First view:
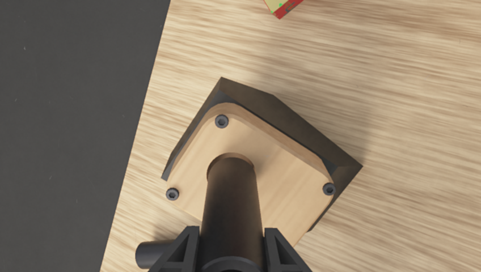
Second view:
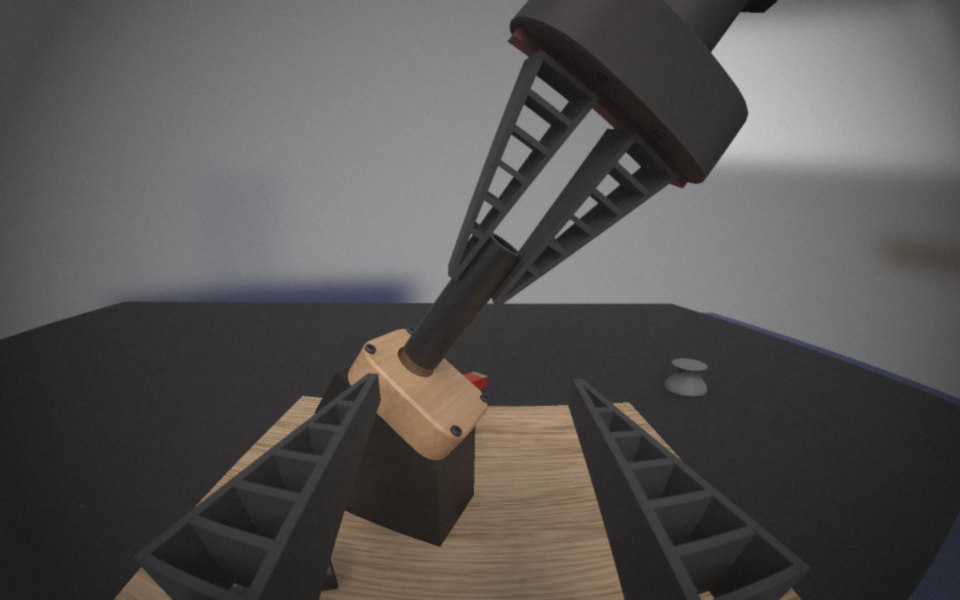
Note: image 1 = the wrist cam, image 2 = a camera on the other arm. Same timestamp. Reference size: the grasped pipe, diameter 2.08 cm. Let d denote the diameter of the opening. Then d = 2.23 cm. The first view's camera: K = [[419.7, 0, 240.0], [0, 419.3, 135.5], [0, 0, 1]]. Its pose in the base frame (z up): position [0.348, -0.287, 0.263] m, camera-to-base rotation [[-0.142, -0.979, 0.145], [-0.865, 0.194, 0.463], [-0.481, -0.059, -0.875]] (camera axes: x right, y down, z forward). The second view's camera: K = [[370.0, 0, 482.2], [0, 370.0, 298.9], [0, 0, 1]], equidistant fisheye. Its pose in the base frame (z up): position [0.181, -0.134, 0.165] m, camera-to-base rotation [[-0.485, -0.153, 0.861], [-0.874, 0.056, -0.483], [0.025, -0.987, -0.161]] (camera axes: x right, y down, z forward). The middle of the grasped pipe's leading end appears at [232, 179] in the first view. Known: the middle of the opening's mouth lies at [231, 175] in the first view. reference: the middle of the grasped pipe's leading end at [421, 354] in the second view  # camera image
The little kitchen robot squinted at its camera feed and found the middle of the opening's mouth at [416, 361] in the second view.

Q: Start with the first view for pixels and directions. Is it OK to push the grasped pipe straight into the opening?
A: Yes. It's lined up and straight, so guide it straight in.
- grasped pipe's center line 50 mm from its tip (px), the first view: [231, 243]
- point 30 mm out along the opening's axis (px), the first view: [230, 207]
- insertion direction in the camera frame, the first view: [-0.01, -0.31, 0.95]
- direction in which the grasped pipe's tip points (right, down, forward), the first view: [-0.02, -0.31, 0.95]
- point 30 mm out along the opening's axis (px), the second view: [446, 320]
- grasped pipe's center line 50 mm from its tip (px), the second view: [475, 281]
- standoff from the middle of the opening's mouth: 5.0 mm
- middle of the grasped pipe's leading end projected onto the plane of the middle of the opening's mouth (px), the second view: [416, 361]
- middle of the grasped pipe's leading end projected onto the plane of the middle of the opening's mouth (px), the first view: [232, 174]
